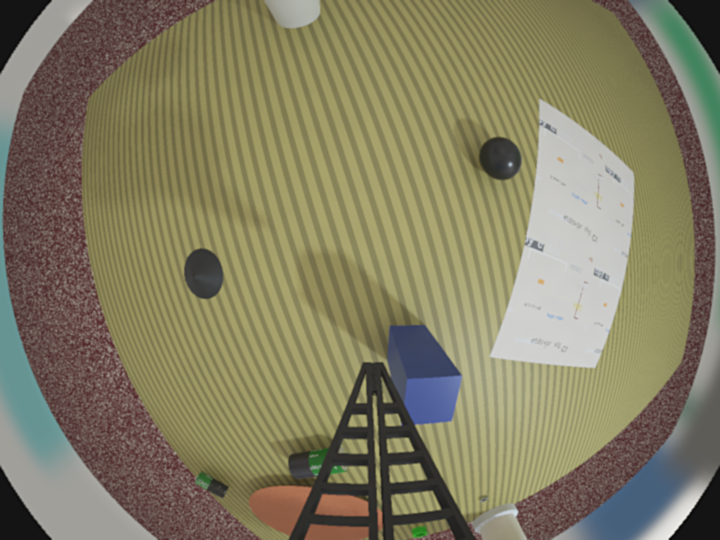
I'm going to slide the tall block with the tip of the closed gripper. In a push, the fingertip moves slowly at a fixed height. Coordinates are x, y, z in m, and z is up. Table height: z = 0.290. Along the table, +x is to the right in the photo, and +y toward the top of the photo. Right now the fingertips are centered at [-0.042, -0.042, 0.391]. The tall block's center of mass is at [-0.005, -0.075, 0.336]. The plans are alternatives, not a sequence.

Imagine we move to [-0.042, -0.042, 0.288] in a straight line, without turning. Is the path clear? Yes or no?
No

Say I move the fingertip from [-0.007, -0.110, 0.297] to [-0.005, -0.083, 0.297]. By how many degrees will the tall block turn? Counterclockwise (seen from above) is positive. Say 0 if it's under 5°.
0
